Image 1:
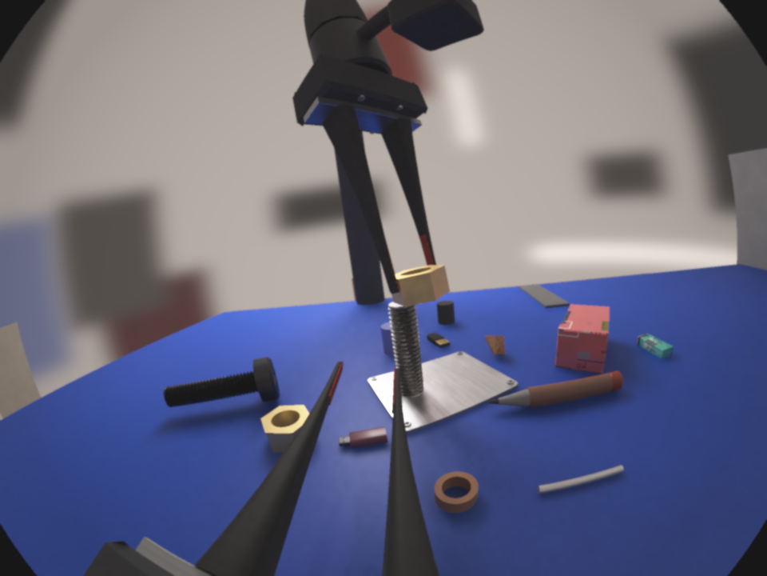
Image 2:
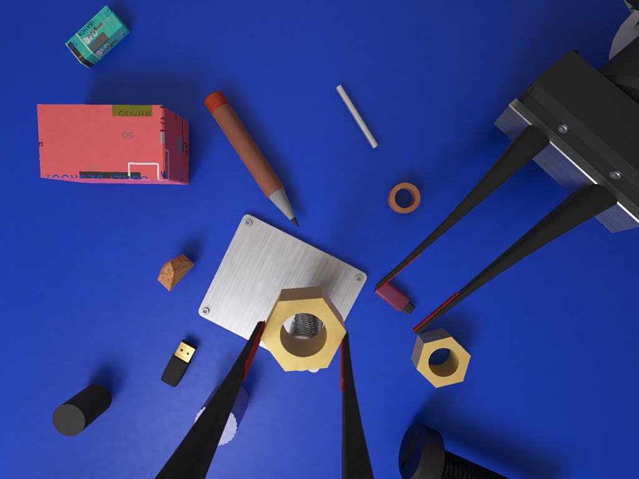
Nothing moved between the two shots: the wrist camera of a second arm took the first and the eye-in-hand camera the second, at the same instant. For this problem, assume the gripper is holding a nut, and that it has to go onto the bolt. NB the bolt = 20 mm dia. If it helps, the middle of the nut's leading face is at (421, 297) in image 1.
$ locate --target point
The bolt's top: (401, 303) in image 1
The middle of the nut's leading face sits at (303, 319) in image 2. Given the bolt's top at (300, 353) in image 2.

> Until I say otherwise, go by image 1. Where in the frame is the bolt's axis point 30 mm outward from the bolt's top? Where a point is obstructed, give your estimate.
(396, 260)
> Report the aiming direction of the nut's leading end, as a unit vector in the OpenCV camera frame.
[0.24, 0.95, 0.18]
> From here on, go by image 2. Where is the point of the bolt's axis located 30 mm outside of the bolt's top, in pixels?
(293, 384)
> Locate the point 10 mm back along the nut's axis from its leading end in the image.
(303, 328)
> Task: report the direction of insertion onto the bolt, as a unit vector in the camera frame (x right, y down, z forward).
[0.04, -0.08, 1.00]
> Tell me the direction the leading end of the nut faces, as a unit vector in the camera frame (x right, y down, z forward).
[-0.03, -0.16, 0.99]
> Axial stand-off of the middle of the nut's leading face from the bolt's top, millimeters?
5.8 mm
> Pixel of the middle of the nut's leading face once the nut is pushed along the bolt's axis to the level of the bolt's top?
(305, 315)
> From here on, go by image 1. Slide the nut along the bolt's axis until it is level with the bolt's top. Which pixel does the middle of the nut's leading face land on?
(422, 306)
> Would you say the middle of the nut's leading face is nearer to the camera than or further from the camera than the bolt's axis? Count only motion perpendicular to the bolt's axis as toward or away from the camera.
nearer
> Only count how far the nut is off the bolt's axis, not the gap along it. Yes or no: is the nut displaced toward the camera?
Yes
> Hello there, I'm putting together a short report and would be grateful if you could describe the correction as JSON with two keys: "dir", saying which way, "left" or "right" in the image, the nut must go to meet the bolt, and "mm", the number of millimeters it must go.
{"dir": "left", "mm": 13.5}
